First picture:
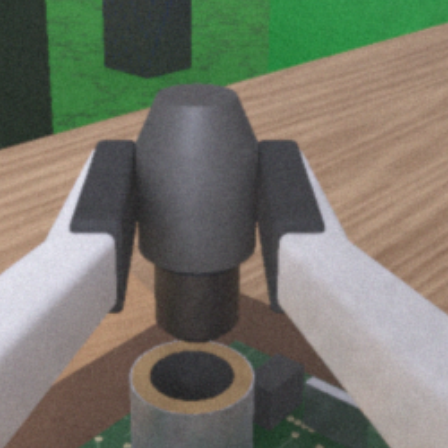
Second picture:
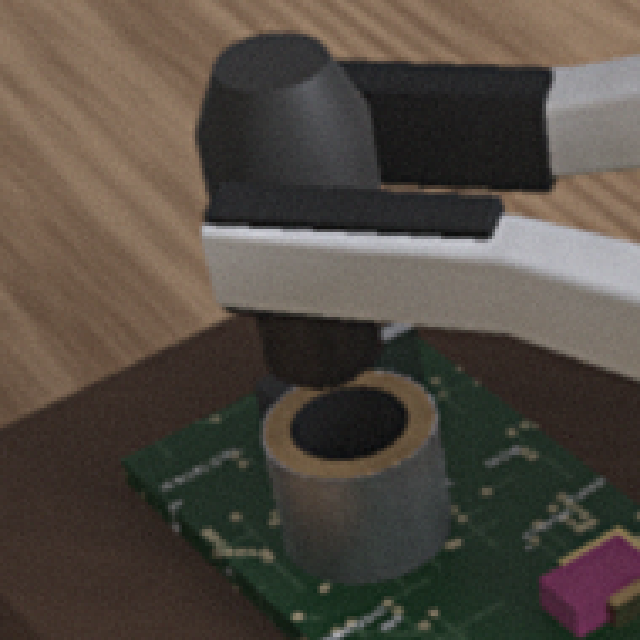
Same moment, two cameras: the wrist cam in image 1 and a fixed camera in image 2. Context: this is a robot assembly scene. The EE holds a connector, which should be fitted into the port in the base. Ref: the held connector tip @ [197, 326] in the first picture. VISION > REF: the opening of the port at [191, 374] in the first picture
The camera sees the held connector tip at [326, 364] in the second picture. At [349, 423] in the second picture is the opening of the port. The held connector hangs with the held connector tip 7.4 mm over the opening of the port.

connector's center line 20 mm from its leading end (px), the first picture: [197, 207]
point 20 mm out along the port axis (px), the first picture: [191, 258]
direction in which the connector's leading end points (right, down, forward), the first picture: [0.00, 0.95, 0.32]
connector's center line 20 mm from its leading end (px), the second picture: [297, 208]
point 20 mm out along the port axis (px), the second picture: [322, 273]
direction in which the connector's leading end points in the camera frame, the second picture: [0.07, 0.75, 0.66]
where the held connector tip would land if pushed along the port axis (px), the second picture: [336, 417]
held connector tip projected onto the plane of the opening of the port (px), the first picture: [197, 368]

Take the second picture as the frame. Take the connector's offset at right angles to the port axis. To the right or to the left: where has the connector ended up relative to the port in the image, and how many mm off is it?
To the left, 1.3 mm

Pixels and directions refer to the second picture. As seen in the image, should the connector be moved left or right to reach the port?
Right

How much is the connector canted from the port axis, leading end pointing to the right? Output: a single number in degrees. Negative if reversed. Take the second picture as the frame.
0

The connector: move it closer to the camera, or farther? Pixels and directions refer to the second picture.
Closer

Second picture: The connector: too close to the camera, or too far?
Too far
